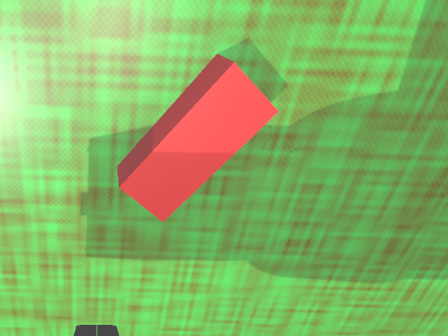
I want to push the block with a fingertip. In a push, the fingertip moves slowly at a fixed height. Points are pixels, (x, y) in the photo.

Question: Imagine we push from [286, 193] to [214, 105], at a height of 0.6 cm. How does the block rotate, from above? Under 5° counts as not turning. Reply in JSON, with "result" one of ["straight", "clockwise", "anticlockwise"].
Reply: {"result": "anticlockwise"}
